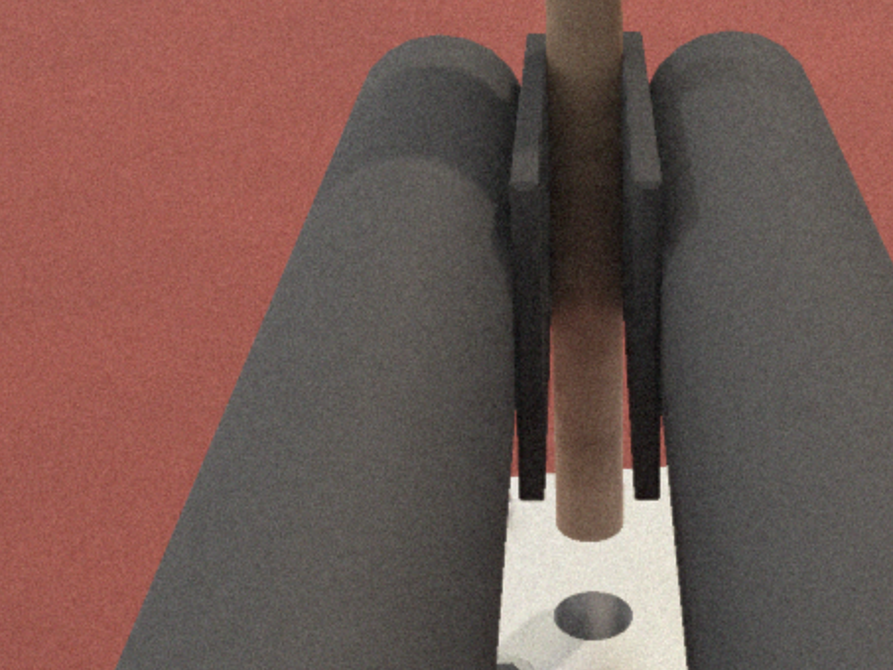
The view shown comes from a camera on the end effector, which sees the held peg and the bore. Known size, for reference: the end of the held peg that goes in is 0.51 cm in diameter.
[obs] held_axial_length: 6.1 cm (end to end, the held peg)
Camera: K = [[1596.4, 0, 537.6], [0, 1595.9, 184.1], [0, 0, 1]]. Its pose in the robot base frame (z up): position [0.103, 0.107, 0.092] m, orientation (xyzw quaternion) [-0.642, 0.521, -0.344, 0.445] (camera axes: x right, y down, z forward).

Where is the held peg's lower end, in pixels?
(589, 522)

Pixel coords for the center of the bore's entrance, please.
(593, 615)

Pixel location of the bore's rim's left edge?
(553, 615)

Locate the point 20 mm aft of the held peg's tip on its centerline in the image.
(587, 282)

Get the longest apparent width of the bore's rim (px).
80

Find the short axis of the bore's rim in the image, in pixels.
49

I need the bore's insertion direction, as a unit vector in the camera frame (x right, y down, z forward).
[0.02, 0.93, 0.37]

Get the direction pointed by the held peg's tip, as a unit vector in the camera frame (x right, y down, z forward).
[0.02, 0.93, 0.37]

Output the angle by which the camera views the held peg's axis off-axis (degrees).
56.3

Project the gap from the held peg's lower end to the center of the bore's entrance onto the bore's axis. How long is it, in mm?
7 mm

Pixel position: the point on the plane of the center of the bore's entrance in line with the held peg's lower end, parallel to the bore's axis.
(590, 598)

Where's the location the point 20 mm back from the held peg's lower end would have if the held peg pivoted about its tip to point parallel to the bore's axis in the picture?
(586, 281)

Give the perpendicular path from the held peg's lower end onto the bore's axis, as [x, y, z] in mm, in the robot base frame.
[-2.0, -0.6, 0.0]

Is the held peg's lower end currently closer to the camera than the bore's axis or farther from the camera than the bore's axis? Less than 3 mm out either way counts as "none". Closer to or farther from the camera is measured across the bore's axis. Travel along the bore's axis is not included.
none

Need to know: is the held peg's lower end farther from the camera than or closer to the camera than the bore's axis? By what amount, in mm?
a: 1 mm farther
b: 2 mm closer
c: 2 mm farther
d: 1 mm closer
c

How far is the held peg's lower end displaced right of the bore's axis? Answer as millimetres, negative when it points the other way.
0

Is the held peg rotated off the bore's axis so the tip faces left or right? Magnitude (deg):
0.0 degrees

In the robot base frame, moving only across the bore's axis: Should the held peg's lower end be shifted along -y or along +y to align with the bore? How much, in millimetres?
1 mm -y
